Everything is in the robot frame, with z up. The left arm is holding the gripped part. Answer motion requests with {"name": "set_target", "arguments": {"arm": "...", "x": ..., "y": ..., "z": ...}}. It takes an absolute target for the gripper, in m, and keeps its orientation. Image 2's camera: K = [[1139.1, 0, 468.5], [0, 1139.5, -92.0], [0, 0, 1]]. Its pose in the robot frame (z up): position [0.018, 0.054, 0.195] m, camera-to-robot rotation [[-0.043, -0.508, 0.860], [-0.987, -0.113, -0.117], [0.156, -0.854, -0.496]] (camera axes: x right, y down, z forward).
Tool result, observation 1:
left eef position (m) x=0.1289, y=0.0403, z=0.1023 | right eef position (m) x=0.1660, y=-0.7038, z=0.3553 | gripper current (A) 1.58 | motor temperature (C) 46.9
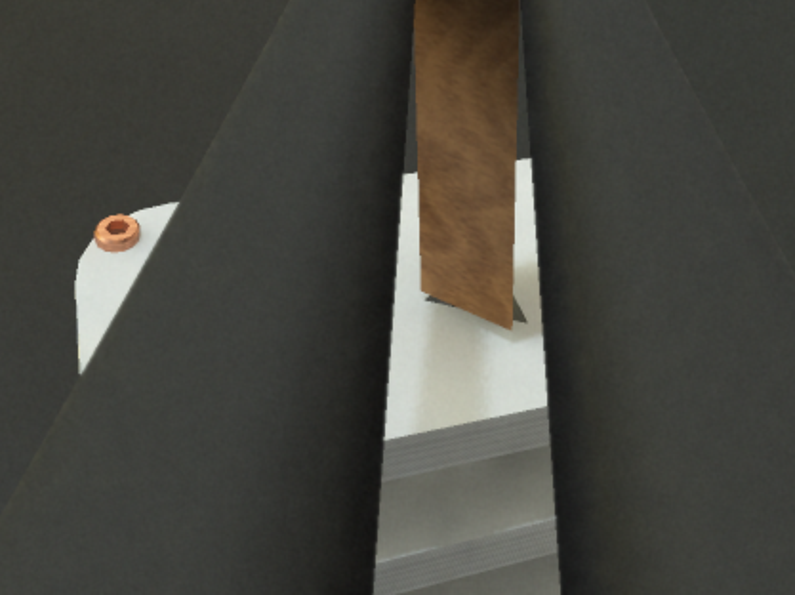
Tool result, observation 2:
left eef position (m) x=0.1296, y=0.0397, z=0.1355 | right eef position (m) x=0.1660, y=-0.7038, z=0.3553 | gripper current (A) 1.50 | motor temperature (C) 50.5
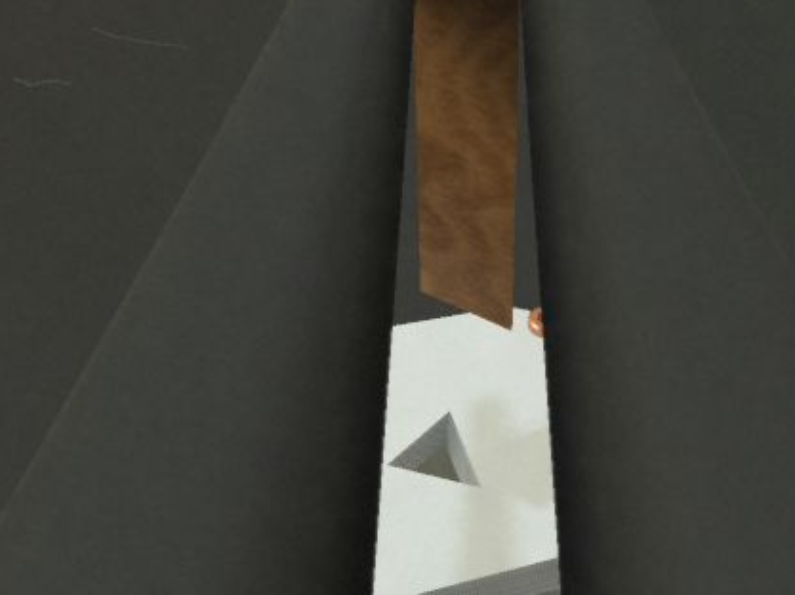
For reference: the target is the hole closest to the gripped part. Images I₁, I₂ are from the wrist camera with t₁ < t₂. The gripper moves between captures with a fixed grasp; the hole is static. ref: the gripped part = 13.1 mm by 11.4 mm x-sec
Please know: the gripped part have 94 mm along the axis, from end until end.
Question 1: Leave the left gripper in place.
{"name": "set_target", "arguments": {"arm": "left", "x": 0.1296, "y": 0.0397, "z": 0.1355}}
